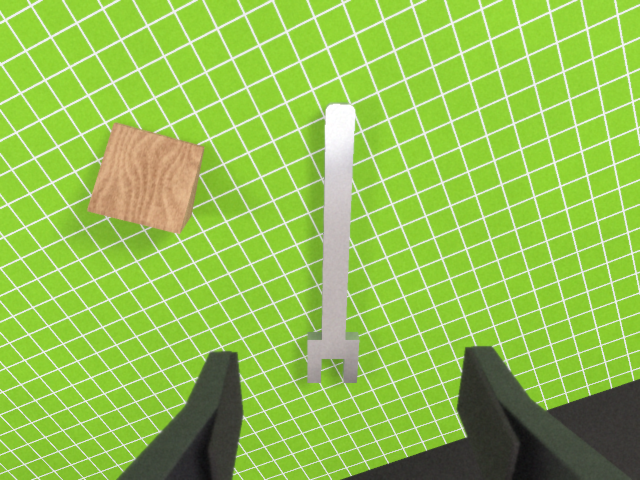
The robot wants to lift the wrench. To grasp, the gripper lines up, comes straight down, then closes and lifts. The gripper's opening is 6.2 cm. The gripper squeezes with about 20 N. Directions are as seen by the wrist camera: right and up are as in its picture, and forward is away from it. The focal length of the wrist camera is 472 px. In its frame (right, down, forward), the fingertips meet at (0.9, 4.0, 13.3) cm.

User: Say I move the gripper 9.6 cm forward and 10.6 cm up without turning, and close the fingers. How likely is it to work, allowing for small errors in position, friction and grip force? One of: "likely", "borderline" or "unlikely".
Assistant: borderline

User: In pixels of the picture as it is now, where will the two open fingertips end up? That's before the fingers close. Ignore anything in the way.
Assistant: (273, 105) and (400, 103)

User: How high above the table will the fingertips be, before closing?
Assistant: 0.6 cm
